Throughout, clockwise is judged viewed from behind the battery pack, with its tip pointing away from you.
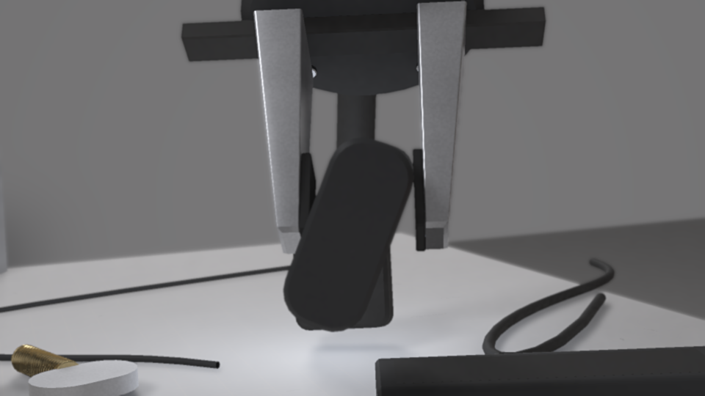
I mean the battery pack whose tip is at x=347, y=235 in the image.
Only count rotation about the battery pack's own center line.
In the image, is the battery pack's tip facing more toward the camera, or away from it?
toward
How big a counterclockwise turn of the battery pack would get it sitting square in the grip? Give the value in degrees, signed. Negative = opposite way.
-23
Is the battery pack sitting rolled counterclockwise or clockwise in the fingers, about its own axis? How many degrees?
counterclockwise, 23°
